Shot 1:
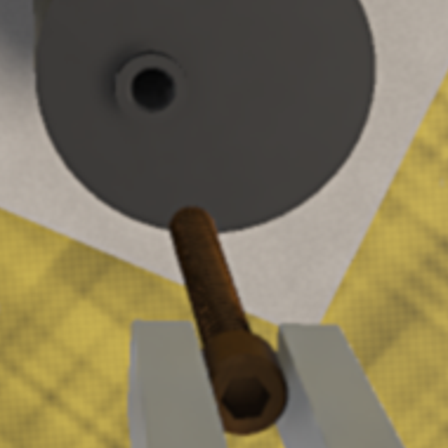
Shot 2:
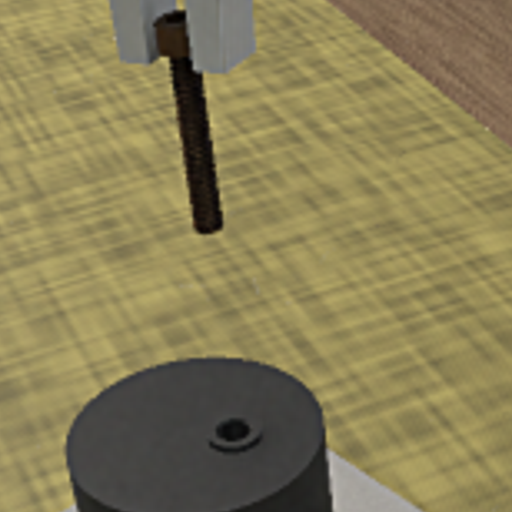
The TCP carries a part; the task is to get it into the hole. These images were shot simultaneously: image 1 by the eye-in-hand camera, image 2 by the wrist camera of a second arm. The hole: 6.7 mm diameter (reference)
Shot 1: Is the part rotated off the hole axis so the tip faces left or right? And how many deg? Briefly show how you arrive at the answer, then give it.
Tip at [190, 226]
30 mm back along its center line: [226, 339]
If it were straight, that would be at [217, 337]
The difference has a component of 8.4 px right
At about 8.95 px/mm, that's 8.4 / 8.95 = 0.9 mm
Its tail end leans asin(0.9 / 30) = 2° that way, so its tip points left
Answer: 2 degrees left
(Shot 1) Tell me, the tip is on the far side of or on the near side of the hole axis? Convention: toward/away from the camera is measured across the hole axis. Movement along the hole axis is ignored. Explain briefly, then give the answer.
Shot 1: tip at [190, 226], hole at [151, 89]
Shot 2: tip at [208, 228], hole at [234, 429]
Let g be the gap along the axis, d the offset away from shot 1's camera, and s the offset to the right in shot 1
s ≈ 0.9 mm
In shot 1 it looks 18.1 mm out along the axis: 0.33 g + 0.94 d - 0.01 s = 18.1
In shot 2 it looks 38.0 mm out along the axis: 0.8 g + 0.56 d + 0.2 s = 38.0
Solving: g = 44.8 mm, d = 3.5 mm
Answer: Far side
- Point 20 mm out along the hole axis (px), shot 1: [162, 135]
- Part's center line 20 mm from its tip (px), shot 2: [194, 132]
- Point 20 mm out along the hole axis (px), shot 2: [222, 347]
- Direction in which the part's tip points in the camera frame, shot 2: [0.03, 0.83, 0.56]
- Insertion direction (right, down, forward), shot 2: [0.00, 0.82, 0.57]
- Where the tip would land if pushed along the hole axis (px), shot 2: [233, 419]
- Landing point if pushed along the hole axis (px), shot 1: [162, 108]
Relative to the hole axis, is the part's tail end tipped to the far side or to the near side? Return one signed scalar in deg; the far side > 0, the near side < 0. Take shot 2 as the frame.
1
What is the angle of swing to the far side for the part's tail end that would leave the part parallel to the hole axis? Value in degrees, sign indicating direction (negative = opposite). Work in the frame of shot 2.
-1
